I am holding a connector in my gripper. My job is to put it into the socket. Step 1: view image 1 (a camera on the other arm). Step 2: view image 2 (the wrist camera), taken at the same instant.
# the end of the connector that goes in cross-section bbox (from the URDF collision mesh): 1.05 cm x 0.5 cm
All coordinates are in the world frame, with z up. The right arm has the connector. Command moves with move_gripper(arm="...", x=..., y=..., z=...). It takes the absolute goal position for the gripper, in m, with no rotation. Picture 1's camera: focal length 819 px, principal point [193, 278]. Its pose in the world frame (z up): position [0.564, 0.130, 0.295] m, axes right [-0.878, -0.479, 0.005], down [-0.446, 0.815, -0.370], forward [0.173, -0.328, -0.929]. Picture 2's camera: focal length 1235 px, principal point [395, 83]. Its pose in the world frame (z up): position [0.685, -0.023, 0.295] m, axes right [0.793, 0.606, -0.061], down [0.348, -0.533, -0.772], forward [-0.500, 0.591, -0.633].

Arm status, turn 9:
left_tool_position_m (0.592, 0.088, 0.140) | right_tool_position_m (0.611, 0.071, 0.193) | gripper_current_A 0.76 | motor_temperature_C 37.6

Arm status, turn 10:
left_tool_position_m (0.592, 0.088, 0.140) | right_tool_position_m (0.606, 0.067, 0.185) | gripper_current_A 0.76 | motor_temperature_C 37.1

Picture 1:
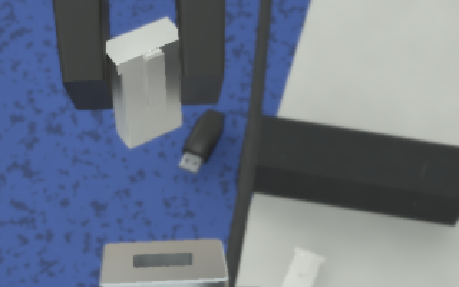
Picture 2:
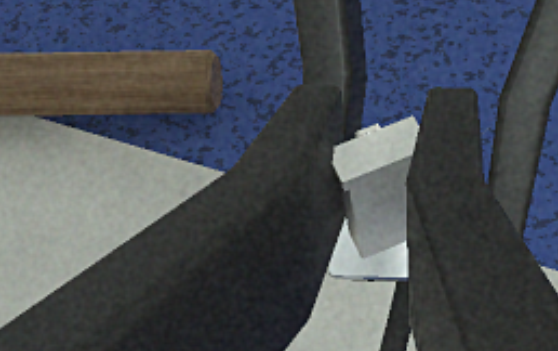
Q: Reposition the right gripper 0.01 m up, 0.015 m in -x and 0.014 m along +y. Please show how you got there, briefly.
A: Now at (0.606, 0.067, 0.185)
Move by (-0.015, 0.014, 0.010)
x: 0.606 - 0.015 = 0.591
y: 0.067 + 0.014 = 0.081
z: 0.185 + 0.010 = 0.195
Final answer: move_gripper(arm="right", x=0.591, y=0.081, z=0.195)
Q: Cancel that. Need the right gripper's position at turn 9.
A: (0.611, 0.071, 0.193)
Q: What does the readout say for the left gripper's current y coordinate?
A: 0.088
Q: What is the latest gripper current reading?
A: 0.76 A
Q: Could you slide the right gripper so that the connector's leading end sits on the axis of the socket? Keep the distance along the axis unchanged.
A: move_gripper(arm="right", x=0.604, y=0.068, z=0.187)
